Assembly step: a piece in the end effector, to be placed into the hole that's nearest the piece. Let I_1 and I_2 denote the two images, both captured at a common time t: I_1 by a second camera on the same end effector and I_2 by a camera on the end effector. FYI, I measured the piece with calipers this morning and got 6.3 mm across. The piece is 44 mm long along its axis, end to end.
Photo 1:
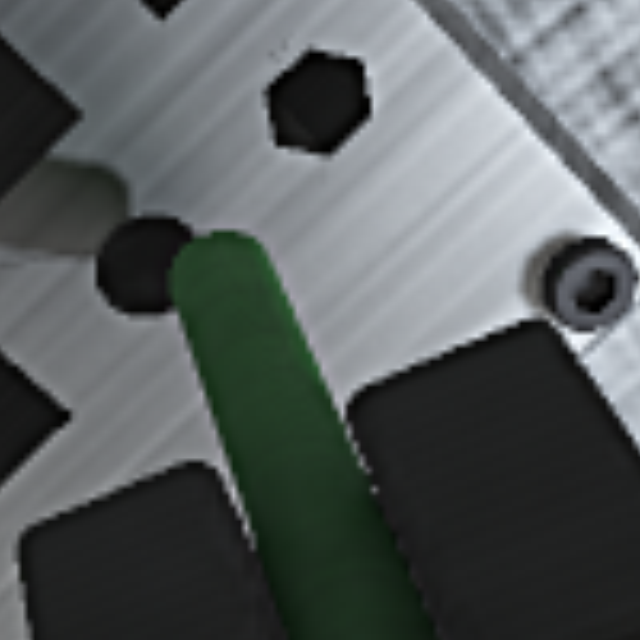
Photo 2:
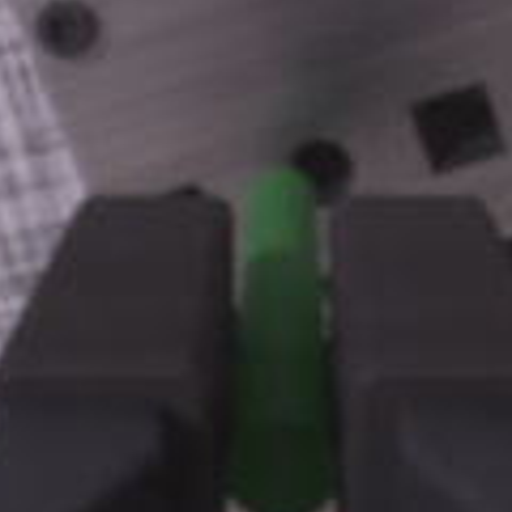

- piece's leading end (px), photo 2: (281, 199)
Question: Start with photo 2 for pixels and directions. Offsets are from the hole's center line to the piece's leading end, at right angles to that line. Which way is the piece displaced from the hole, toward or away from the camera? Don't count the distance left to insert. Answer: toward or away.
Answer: away
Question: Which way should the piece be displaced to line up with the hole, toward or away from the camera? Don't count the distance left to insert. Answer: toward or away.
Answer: toward
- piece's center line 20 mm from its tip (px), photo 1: (284, 440)
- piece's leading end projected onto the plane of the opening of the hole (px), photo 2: (287, 176)
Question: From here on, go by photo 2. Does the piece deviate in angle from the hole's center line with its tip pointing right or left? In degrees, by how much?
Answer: 5 degrees left
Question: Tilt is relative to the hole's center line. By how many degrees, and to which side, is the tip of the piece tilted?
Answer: 5° to the left
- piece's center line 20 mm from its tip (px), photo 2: (281, 290)
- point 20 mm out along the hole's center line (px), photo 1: (230, 403)
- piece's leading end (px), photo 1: (221, 278)
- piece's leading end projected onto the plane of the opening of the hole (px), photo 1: (194, 237)
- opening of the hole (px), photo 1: (149, 266)
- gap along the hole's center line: 6.7 mm
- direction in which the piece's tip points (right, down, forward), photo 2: [0.00, -0.16, 0.99]
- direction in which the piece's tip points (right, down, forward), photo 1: [-0.04, -0.52, 0.85]
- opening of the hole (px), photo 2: (320, 173)
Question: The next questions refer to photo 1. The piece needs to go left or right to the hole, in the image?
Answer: Left
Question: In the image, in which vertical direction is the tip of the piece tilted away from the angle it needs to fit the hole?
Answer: Up
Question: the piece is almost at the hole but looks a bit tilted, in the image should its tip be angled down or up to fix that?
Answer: its tip should be angled down.
